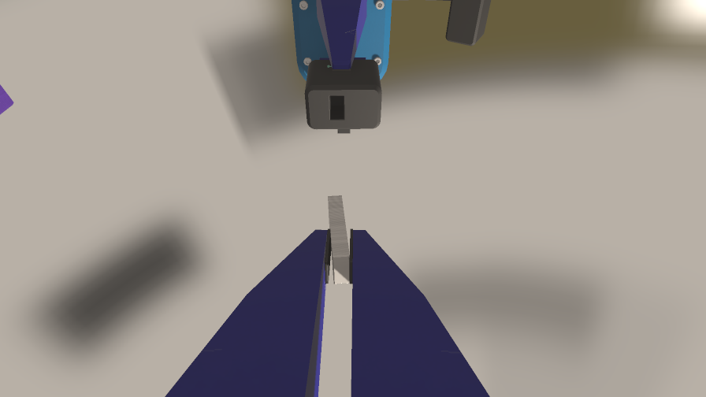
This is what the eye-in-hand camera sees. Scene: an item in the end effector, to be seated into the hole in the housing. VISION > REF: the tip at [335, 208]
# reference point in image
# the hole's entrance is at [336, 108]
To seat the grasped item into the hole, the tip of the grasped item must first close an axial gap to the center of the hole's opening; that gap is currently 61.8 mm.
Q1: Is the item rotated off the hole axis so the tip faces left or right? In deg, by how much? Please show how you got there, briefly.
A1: Tip at [335, 208]
30 mm back along its center line: [340, 263]
If it were straight, that would be at [333, 276]
The difference has a component of 6.8 px right
At about 3.4 px/mm, that's 6.8 / 3.4 = 2.0 mm
Its back end leans asin(2.0 / 30) = 4° that way, so its tip points left
=> Left, 4°

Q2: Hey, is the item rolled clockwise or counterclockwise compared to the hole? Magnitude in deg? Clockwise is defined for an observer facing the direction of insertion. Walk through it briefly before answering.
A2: Across its tip, its midline runs from [328, 208] to [342, 207]
Matched to the hole, that would run from [328, 208] to [342, 207]
So it's rolled about 0°
=> 0°

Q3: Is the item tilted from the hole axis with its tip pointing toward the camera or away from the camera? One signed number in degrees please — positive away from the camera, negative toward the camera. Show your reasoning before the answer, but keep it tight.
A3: Tip at [335, 208]
30 mm back along its center line: [340, 263]
If it were straight, that would be at [333, 276]
The difference has a component of 11.6 px toward the camera
At about 2.16 px/mm, that's 11.6 / 2.16 = 5.4 mm
Its back end leans asin(5.4 / 30) = 10° that way, so its tip points away from the camera
=> 10

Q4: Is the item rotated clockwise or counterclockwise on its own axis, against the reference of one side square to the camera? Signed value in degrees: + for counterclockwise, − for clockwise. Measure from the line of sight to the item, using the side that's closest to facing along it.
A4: -3

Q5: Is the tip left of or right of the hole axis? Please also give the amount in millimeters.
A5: Right, 0.2 mm

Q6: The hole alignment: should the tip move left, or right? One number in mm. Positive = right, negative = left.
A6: -0.2

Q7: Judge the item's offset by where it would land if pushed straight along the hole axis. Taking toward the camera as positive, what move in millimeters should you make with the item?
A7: 3.9 mm
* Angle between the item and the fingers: 6°
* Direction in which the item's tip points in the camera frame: [-0.09, -0.52, 0.85]
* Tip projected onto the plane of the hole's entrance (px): [337, 115]
